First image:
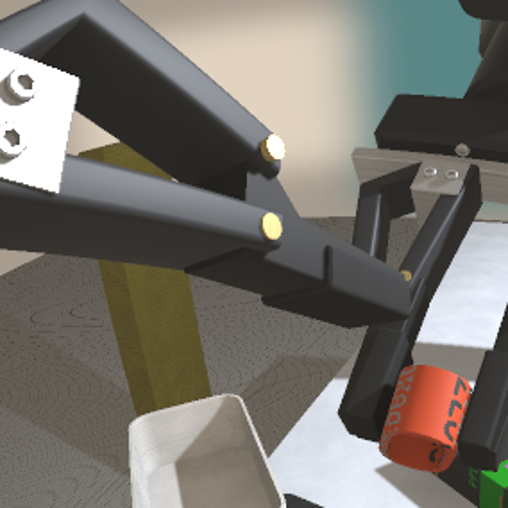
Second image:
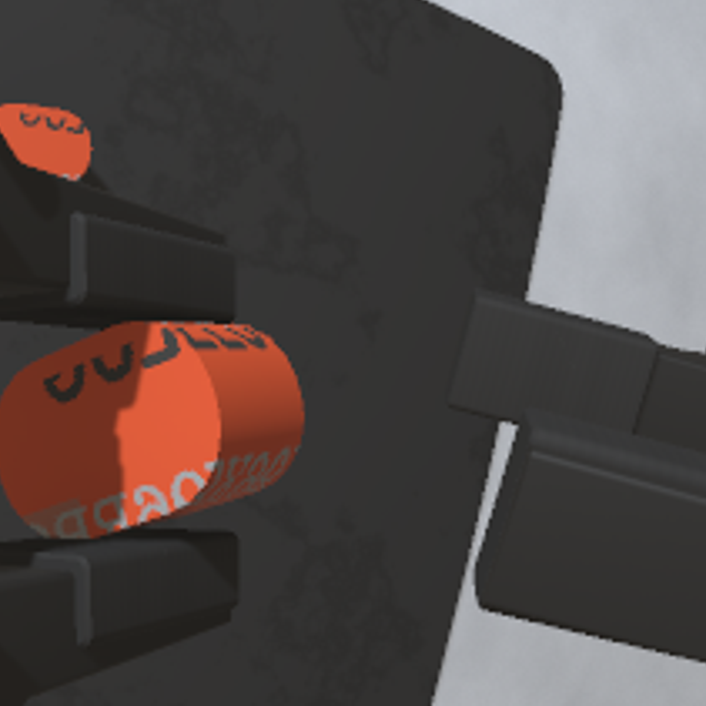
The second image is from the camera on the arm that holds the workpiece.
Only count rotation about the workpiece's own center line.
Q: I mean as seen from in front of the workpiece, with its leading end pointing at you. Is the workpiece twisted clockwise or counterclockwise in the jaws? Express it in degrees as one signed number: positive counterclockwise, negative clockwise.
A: -17
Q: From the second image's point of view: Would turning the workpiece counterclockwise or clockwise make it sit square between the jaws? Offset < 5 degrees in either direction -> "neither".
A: clockwise
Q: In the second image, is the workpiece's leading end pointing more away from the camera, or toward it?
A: away
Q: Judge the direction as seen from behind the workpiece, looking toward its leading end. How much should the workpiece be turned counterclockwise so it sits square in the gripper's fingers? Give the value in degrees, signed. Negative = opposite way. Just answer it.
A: -17
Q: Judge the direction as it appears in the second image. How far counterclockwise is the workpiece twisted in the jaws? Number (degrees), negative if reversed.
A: +17
